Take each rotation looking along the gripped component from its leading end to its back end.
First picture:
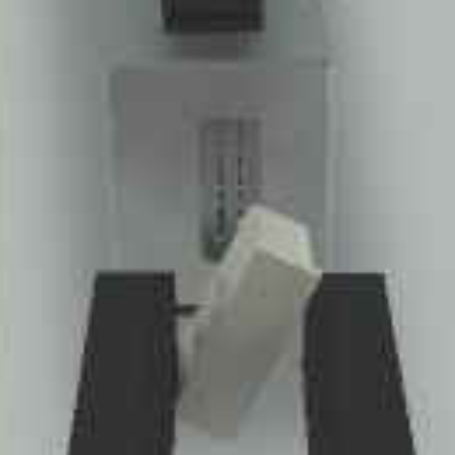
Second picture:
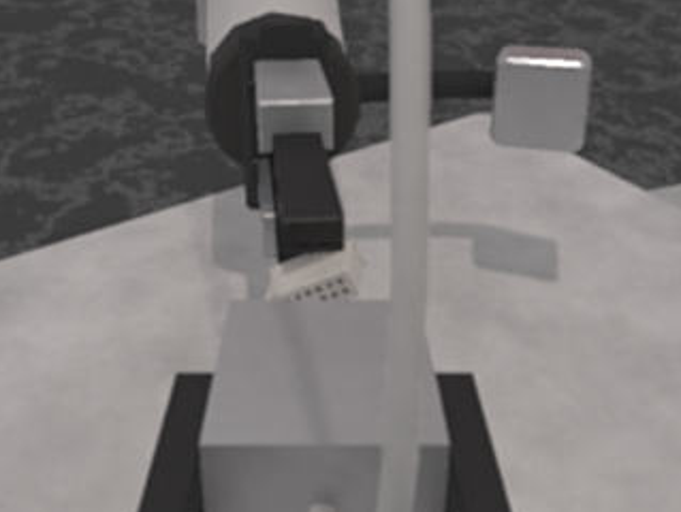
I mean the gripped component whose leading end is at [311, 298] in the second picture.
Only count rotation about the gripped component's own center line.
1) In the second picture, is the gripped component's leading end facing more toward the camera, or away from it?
toward

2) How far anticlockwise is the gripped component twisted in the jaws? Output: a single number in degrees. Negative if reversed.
26
